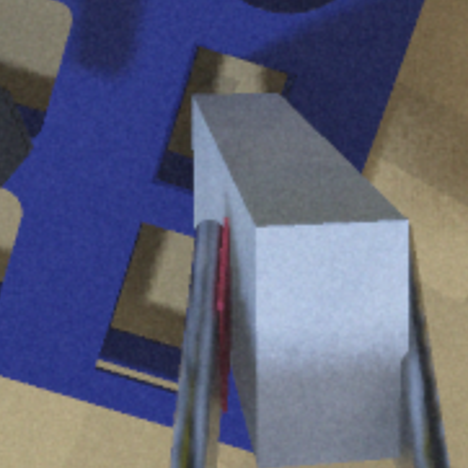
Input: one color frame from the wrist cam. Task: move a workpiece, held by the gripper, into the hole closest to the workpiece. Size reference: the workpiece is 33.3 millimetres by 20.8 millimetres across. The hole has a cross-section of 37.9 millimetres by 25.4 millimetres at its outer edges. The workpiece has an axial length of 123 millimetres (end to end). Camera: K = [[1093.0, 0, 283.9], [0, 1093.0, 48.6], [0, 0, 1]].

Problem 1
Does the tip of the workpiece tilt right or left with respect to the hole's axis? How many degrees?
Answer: 8° left
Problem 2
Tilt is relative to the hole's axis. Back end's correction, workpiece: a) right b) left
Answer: b
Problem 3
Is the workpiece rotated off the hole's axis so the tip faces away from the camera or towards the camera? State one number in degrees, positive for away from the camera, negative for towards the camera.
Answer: 10
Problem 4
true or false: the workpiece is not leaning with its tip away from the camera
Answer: false
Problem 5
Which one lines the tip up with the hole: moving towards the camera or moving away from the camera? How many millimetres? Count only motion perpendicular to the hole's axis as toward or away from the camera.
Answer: 2.2 mm towards
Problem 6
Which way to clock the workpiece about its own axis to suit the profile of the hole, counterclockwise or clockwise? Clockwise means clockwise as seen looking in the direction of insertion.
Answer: Clockwise
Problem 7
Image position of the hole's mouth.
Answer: (223, 129)
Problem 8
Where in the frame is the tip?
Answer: (235, 160)
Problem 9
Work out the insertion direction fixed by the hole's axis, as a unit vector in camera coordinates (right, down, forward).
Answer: [0.03, -0.24, 0.97]
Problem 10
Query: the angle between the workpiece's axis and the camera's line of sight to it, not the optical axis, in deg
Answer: 13
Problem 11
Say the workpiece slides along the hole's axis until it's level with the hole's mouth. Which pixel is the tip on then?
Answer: (239, 141)
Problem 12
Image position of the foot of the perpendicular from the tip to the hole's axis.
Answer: (218, 147)
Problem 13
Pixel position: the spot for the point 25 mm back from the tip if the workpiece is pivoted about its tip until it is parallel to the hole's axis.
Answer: (227, 199)
